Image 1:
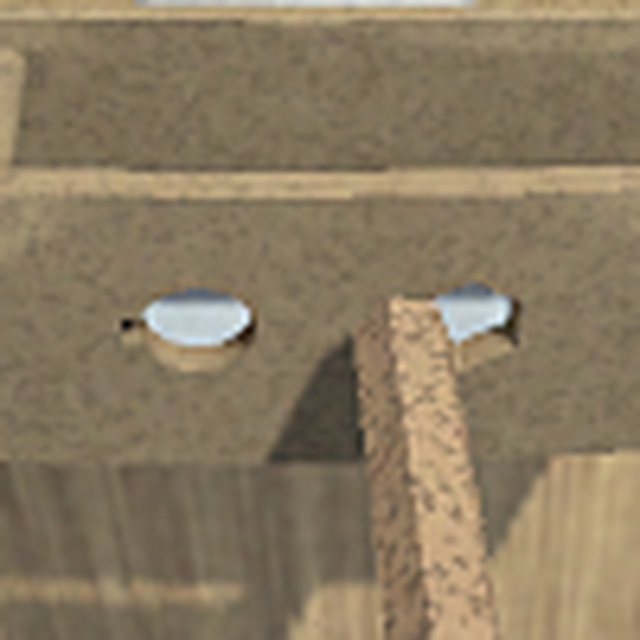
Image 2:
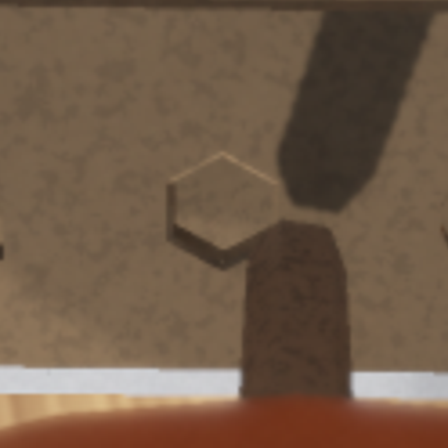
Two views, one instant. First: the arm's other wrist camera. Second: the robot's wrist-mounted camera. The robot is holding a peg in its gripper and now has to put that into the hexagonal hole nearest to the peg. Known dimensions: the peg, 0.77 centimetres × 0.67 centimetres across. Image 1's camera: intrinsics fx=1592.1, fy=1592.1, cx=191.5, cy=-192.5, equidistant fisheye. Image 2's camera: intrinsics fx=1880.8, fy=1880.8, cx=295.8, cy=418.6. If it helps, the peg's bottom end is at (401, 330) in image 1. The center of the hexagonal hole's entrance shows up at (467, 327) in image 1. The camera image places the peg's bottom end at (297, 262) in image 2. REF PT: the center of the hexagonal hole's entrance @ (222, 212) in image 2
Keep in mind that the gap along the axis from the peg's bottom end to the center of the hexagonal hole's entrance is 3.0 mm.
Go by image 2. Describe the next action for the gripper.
Turn the peg 20 deg clockwise, as seen from its back end. Shift the peg 5.9 mm left and 2.5 mm towards the camera. Then guide it straight in.
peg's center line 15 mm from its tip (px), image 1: (421, 475)
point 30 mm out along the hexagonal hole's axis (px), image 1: (523, 630)
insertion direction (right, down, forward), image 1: [0.01, -0.42, 0.91]
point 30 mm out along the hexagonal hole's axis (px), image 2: (205, 392)
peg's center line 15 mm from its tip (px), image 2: (296, 349)
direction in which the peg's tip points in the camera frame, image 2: [0.00, -0.48, 0.88]
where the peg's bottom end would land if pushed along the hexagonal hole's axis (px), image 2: (297, 246)
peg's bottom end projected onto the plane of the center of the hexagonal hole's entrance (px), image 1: (397, 304)
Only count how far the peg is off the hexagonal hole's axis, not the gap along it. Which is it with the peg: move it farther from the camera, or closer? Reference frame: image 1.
Move it farther from the camera, 3.9 mm.
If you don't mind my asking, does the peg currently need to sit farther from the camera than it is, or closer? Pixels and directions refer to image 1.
farther
